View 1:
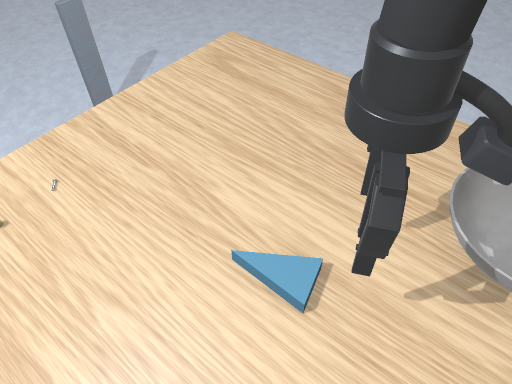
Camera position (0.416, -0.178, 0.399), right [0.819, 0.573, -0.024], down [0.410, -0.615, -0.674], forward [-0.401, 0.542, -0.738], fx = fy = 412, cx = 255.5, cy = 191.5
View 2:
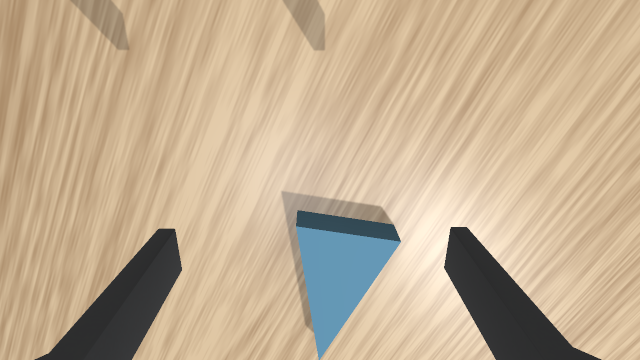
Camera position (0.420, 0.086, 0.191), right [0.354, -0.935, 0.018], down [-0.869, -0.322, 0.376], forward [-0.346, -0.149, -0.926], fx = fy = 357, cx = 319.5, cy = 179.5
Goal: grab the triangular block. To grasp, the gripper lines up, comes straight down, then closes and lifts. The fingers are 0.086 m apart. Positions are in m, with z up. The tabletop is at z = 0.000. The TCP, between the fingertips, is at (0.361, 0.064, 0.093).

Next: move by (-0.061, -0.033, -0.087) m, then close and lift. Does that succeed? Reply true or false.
true
